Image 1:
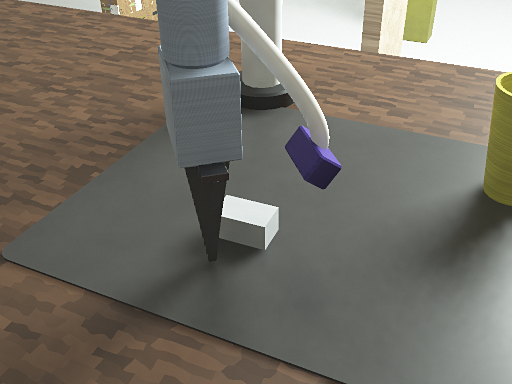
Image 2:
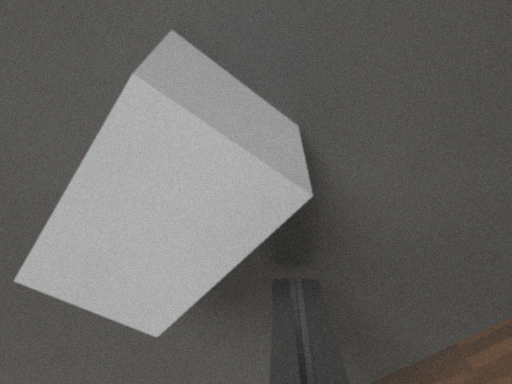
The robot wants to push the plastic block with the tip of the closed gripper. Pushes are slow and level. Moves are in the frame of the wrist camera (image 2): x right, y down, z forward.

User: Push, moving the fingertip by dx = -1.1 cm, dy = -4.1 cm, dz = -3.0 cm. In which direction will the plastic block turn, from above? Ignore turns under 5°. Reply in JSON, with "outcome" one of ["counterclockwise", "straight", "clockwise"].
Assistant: {"outcome": "counterclockwise"}

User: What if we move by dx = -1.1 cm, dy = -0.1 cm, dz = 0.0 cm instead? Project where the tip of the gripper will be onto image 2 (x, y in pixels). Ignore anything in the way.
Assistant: (254, 282)

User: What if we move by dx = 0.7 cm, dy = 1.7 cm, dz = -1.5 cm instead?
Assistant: (332, 375)
